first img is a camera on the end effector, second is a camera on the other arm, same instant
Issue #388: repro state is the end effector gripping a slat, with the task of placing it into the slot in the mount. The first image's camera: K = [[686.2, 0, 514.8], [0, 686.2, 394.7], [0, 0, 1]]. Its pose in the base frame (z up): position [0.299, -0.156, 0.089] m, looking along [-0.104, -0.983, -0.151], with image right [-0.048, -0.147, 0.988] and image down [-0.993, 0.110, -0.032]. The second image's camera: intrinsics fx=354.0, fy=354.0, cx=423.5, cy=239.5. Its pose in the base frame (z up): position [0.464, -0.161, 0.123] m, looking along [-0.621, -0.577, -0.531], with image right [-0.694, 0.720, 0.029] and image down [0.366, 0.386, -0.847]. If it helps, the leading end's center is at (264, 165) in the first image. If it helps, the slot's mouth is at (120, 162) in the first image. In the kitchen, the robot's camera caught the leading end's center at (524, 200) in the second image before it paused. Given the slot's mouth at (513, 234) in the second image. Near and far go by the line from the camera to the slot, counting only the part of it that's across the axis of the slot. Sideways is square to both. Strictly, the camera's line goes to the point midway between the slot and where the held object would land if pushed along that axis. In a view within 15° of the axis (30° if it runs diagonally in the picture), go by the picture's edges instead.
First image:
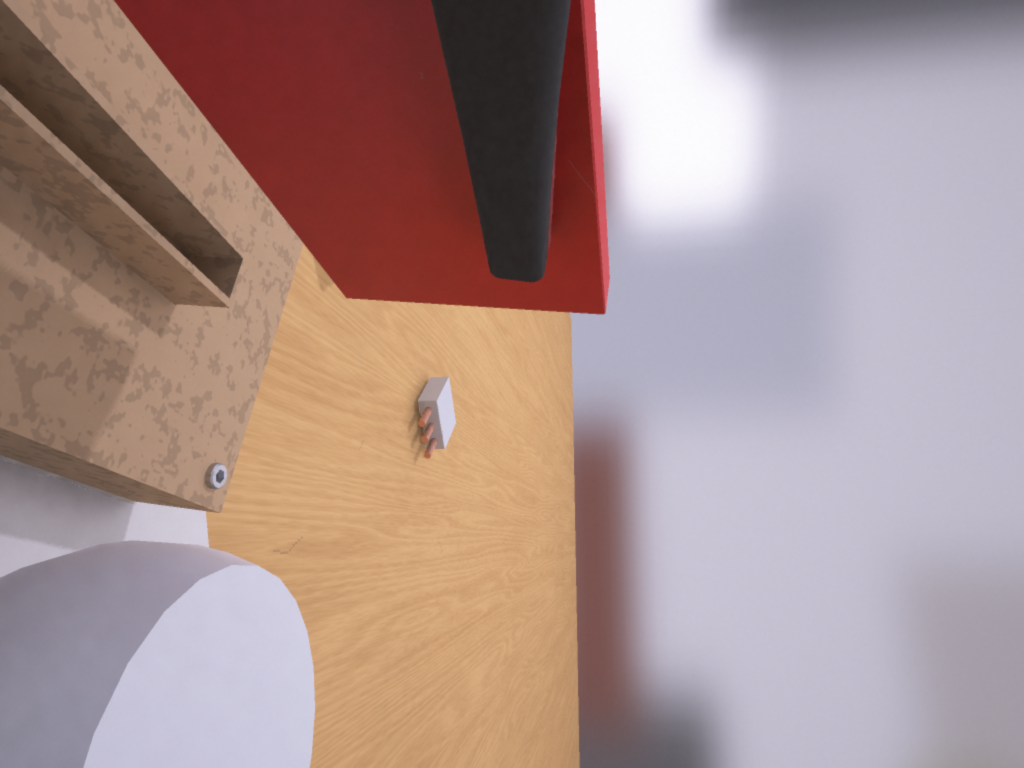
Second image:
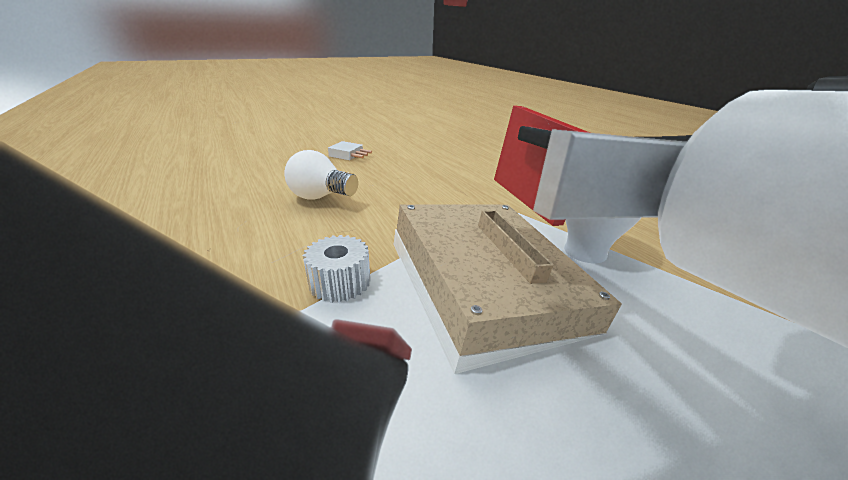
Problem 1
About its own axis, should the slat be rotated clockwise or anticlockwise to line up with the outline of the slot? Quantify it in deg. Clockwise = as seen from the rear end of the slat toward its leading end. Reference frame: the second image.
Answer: Clockwise, 1°
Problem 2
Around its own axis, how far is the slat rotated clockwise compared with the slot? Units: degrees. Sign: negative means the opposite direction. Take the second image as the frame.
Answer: -1
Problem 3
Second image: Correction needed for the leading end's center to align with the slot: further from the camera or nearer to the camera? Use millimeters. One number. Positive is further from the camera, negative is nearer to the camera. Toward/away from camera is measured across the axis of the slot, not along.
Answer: -0.1
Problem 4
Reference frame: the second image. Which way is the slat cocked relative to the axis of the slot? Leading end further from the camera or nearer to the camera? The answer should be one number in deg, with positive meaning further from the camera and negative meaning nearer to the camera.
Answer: 0
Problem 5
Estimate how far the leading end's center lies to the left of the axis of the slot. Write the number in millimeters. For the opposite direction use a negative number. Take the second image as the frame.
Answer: 0.1
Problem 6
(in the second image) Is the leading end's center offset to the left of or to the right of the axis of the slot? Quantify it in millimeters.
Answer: Left, 0.1 mm
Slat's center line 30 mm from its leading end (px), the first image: (522, 171)
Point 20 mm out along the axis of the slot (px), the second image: (525, 198)
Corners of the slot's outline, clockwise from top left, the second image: (484, 211), (495, 211), (550, 263), (537, 264)
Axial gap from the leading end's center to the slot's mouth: 19.0 mm
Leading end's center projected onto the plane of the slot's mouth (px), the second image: (513, 234)
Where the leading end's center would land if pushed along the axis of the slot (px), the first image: (121, 162)
